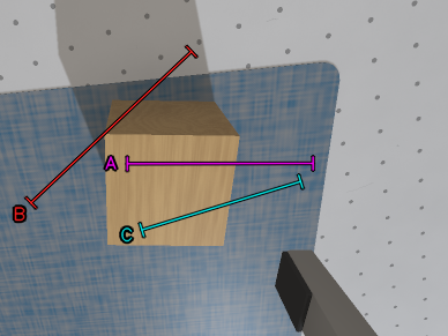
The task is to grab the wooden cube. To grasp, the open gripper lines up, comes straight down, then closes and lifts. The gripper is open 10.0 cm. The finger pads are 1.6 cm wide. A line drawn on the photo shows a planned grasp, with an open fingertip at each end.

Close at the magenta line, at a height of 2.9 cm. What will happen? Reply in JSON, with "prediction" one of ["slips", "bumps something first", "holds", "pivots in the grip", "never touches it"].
{"prediction": "bumps something first"}
